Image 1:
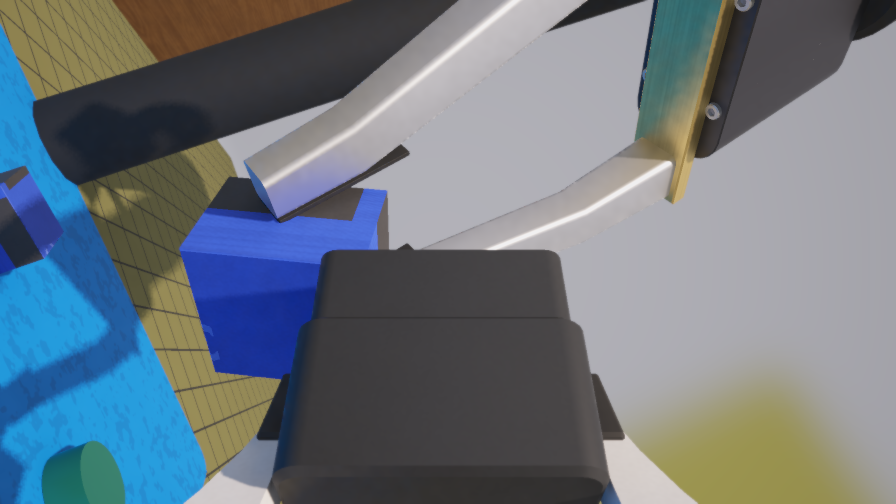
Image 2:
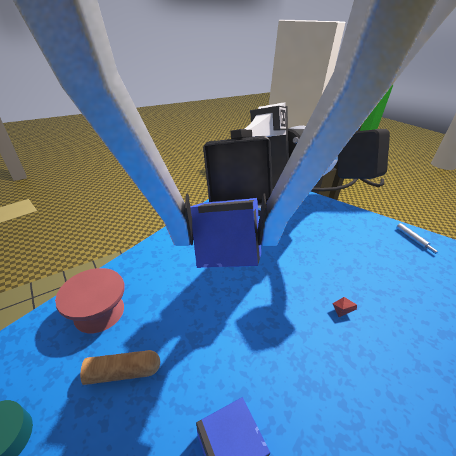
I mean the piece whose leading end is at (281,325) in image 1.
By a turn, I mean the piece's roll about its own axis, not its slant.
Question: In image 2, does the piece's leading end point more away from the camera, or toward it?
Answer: Away
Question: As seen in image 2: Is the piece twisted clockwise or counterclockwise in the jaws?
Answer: Counterclockwise
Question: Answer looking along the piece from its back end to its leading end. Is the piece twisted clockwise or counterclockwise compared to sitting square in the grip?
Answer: Counterclockwise
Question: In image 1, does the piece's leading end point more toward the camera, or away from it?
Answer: Toward
